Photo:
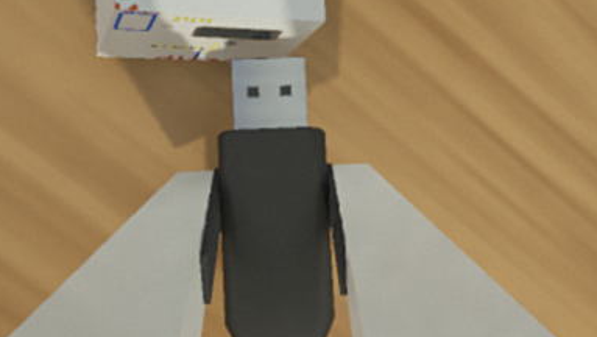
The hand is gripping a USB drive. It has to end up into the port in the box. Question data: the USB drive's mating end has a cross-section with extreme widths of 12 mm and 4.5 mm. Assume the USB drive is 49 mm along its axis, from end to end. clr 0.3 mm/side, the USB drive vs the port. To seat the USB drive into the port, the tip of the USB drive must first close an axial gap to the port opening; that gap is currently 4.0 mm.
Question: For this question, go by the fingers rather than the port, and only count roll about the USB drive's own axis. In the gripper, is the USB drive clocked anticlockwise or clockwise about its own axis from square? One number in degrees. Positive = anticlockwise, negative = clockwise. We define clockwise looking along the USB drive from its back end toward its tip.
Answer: 0
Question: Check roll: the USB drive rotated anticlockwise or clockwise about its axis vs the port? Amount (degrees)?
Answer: 17° anticlockwise
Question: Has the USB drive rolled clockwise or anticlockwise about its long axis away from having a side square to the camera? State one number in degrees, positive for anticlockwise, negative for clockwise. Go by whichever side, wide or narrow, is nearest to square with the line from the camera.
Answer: +1
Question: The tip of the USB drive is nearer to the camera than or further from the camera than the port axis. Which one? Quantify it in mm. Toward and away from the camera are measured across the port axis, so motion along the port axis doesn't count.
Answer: 2.6 mm further
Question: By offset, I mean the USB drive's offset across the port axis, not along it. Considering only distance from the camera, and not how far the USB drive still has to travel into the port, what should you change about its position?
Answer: Move it closer to the camera
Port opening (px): (237, 33)
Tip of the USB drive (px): (268, 60)
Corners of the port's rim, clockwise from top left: (201, 27), (278, 31), (270, 39), (195, 35)
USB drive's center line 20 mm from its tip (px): (273, 179)
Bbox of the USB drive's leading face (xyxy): [230, 56, 304, 65]
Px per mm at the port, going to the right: 6.2
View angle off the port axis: 74°
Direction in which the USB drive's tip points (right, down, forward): [-0.06, -0.99, 0.12]
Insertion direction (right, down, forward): [-0.06, -0.99, 0.12]
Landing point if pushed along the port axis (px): (267, 37)
